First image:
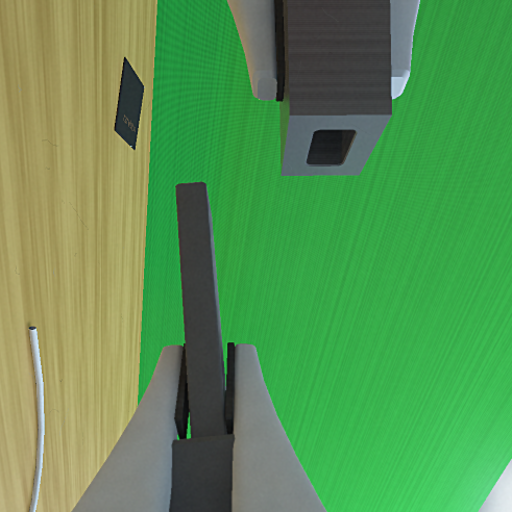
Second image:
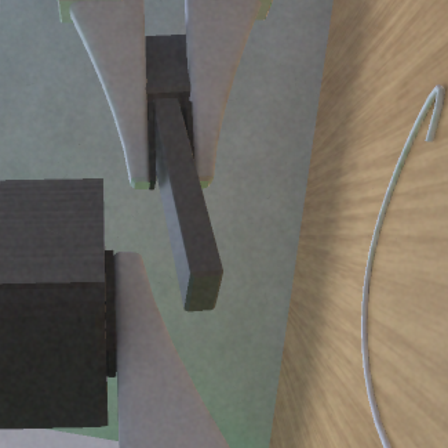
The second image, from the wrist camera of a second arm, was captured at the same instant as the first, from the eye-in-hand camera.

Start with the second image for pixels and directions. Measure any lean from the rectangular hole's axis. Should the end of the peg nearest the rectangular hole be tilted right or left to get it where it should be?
left
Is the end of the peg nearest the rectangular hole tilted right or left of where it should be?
right
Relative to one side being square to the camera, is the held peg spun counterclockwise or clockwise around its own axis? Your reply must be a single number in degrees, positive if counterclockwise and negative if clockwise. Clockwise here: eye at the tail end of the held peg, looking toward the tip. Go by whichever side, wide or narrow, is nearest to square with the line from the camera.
15
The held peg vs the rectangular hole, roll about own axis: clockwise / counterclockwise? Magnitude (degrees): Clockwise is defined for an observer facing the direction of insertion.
0°
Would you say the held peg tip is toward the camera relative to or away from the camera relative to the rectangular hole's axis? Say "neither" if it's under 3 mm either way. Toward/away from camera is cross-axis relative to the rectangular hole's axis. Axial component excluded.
Away
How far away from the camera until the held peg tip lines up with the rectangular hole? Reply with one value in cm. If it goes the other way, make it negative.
-1.9
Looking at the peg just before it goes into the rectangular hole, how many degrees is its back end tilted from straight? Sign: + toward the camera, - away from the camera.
+16°
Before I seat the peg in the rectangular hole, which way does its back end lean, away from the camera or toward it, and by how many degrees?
Toward the camera, by 16 degrees.
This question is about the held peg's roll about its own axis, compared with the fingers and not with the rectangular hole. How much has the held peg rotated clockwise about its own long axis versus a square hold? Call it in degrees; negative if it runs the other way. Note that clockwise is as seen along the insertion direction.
-1
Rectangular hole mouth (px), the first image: (329, 149)
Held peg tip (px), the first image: (194, 199)
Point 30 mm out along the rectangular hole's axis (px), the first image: (331, 298)
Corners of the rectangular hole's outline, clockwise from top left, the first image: (314, 130), (357, 130), (341, 165), (305, 165)
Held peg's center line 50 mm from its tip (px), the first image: (209, 407)
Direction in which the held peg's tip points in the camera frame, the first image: [-0.10, -0.96, 0.25]
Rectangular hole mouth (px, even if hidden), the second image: (56, 239)
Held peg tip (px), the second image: (203, 294)
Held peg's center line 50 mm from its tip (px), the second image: (167, 138)
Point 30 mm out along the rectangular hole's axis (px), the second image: (64, 166)
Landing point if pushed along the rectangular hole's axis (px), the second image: (206, 305)
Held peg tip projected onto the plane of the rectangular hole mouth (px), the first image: (194, 184)
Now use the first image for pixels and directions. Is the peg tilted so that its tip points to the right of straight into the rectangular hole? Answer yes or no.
no
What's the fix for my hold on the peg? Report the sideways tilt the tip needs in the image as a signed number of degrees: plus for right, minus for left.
5°
